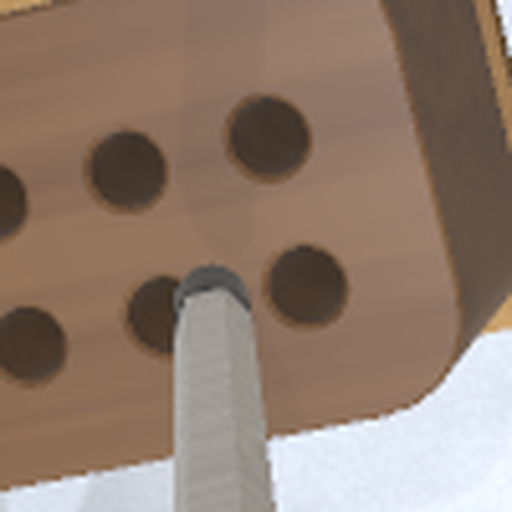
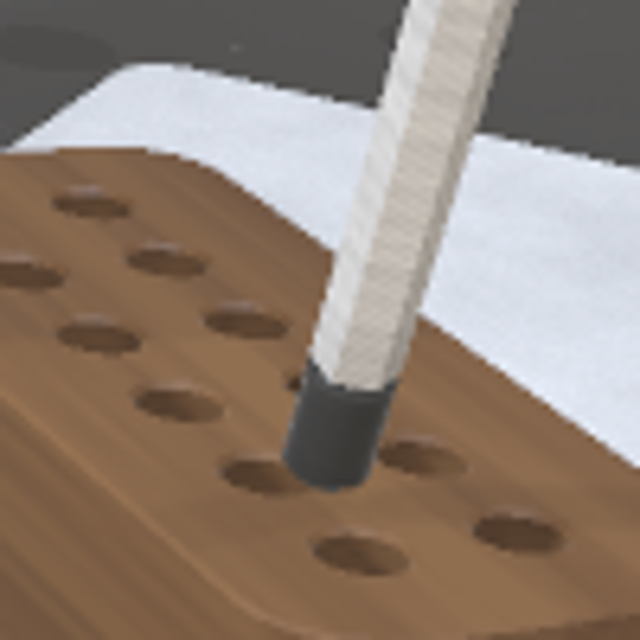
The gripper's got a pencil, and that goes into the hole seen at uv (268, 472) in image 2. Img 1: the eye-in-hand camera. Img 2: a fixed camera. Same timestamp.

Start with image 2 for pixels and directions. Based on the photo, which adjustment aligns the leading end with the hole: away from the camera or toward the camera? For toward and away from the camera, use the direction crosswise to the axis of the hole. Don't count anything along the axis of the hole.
Away

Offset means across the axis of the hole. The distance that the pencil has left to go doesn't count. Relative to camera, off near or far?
Near

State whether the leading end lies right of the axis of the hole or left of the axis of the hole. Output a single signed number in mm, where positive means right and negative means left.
+4.4

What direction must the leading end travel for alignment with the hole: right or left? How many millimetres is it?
Left, 4.4 mm

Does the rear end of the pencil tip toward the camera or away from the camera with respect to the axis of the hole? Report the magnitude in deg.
Toward, 15.7 degrees

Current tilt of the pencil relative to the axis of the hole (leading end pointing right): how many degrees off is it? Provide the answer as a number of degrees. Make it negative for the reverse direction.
-5.6
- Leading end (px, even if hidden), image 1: (211, 299)
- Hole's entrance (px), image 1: (163, 316)
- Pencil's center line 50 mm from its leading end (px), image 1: (219, 435)
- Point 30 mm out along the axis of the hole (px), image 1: (62, 389)
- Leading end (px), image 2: (324, 469)
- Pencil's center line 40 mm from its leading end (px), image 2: (447, 51)
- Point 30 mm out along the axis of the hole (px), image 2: (322, 119)
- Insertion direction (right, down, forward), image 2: [-0.09, 0.86, 0.51]
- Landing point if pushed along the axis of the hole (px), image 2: (318, 503)
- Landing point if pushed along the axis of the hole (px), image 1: (220, 293)
